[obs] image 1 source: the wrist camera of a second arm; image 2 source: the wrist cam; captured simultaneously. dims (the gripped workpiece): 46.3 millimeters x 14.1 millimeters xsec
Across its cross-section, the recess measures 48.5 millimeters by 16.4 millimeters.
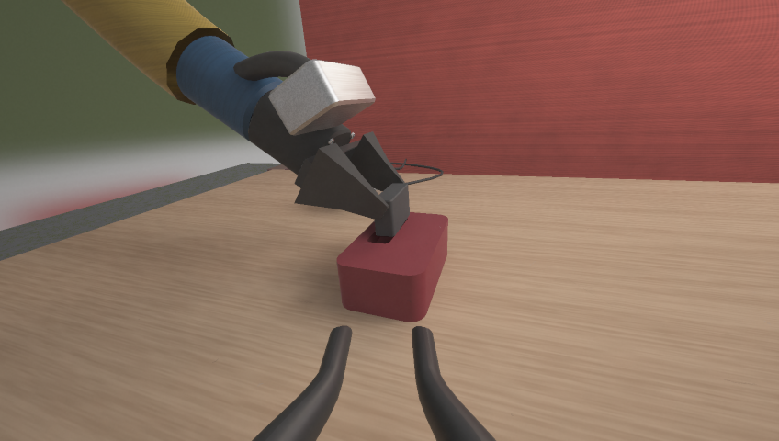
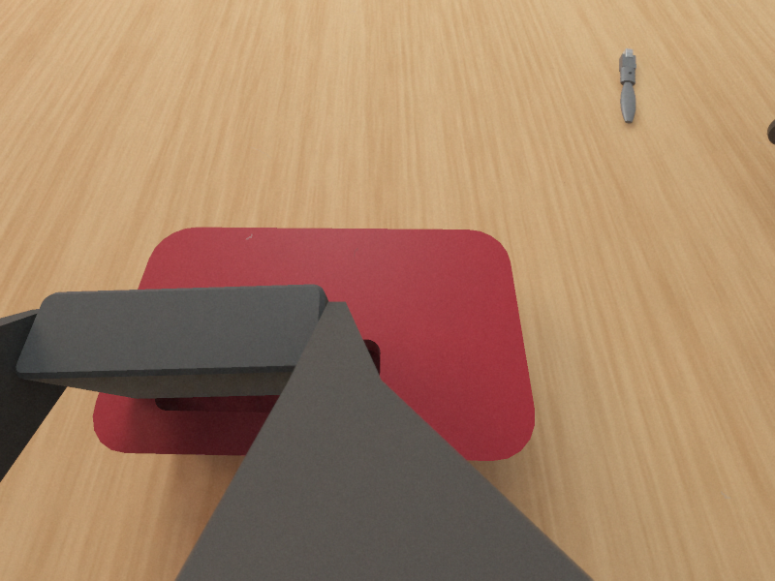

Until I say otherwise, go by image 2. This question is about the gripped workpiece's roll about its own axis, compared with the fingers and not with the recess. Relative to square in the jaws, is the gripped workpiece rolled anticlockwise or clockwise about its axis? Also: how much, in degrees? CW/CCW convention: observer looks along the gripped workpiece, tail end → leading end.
0.0°
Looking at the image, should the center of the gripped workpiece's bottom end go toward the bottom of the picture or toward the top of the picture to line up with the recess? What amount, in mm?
Down, 2.1 mm
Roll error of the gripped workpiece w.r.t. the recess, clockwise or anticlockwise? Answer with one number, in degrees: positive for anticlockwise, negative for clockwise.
2.4
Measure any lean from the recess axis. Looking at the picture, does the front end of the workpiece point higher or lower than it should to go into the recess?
higher
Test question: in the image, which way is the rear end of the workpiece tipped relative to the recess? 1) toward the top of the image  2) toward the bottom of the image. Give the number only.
2
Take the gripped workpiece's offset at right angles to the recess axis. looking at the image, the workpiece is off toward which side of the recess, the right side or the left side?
the left side
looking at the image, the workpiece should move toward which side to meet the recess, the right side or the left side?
the right side
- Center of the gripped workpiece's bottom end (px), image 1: (394, 224)
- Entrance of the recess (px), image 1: (388, 228)
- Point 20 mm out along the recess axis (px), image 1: (387, 203)
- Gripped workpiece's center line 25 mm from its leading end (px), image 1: (391, 192)
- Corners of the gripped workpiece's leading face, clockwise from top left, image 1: (394, 214), (409, 214), (393, 237), (376, 236)
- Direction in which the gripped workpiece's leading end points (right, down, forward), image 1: [0.08, 0.93, 0.35]
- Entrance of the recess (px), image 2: (270, 373)
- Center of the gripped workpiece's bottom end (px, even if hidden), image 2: (241, 363)
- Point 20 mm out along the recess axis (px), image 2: (234, 347)
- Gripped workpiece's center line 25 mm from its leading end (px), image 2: (177, 330)
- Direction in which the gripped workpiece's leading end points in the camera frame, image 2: [0.02, 0.41, 0.91]
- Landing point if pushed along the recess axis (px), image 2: (242, 364)
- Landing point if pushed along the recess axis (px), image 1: (394, 225)
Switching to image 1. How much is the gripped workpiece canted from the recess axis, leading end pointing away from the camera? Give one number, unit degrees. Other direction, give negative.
-1.4
